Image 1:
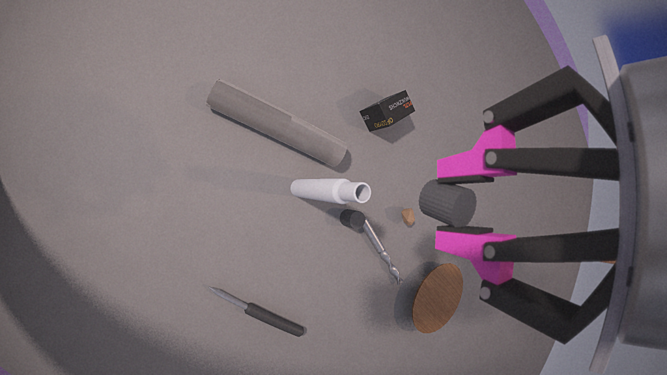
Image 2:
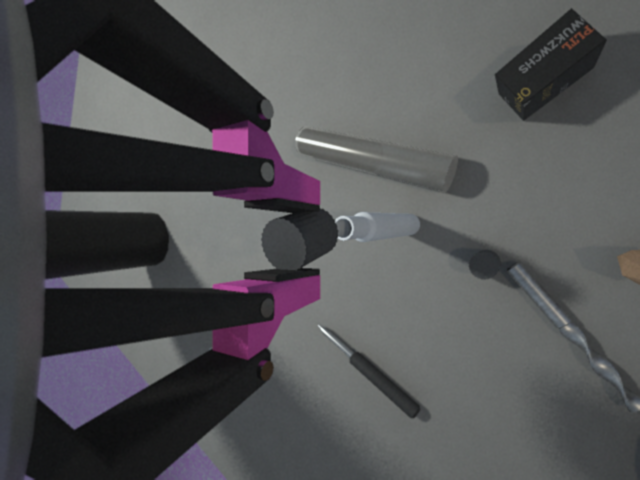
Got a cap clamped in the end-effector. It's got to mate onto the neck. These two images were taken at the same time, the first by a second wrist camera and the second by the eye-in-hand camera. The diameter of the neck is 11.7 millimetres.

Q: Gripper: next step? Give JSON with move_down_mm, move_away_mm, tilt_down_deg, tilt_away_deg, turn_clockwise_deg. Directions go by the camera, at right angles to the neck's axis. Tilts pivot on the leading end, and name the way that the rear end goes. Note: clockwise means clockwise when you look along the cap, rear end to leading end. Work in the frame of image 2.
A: {"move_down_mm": -0.5, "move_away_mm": 11.9, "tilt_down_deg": -11, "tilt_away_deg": -1, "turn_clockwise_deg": 0}
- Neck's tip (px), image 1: [362, 192]
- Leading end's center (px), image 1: [432, 197]
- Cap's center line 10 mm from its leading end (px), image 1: [447, 203]
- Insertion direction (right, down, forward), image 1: [-0.45, -0.02, 0.89]
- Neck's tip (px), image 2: [343, 228]
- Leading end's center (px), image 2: [317, 230]
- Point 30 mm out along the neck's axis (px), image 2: [307, 230]
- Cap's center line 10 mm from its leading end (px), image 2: [301, 237]
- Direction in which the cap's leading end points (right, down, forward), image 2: [0.53, -0.26, 0.81]
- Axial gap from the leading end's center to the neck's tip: 41.3 mm
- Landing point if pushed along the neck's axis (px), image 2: [365, 227]
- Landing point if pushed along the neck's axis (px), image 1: [379, 193]
